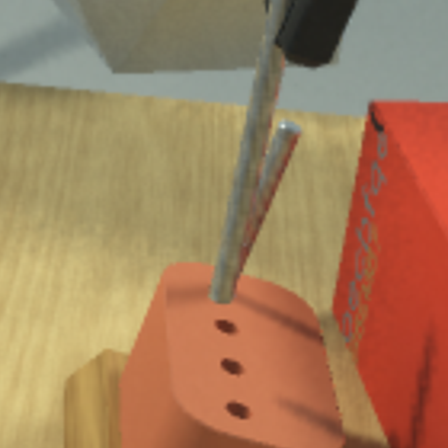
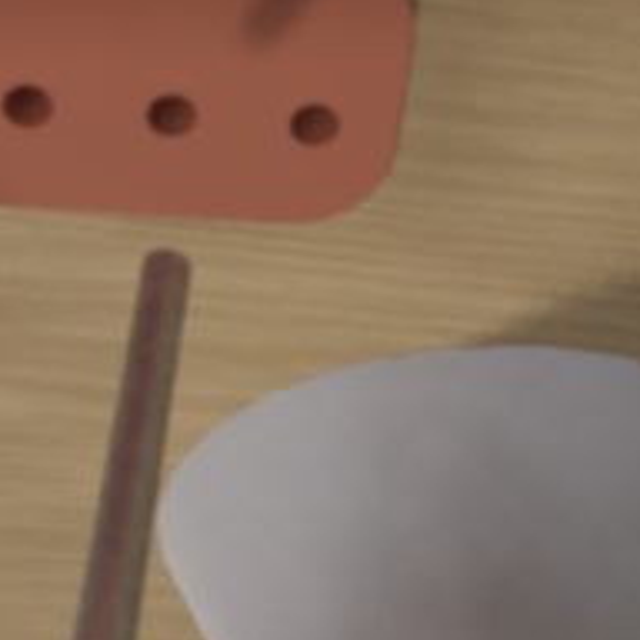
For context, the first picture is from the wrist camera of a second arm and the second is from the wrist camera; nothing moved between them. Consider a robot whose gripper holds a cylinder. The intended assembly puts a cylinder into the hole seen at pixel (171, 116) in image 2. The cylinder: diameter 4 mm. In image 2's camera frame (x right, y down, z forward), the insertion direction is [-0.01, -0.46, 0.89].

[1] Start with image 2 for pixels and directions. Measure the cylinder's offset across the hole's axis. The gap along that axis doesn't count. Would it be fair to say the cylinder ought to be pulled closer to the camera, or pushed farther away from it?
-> pulled

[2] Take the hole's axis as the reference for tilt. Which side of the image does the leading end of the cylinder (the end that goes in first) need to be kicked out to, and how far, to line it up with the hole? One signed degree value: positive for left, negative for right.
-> 5.3°

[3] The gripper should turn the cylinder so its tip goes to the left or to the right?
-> So the tip goes to the left.

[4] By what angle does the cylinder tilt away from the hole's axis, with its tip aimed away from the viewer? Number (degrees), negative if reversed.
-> -8.6

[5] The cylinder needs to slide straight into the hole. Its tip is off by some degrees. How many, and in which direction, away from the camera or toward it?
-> 8.6 degrees, toward the camera.
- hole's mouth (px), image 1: [232, 367]
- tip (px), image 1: [220, 300]
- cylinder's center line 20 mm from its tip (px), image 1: [245, 182]
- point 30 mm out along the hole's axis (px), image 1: [301, 209]
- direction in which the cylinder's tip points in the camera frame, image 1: [-0.14, 0.89, 0.43]
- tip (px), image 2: [167, 262]
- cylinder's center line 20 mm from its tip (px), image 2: [131, 480]
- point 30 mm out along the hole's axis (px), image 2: [159, 367]
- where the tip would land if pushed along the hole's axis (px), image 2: [171, 176]
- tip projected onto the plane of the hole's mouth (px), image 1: [195, 358]
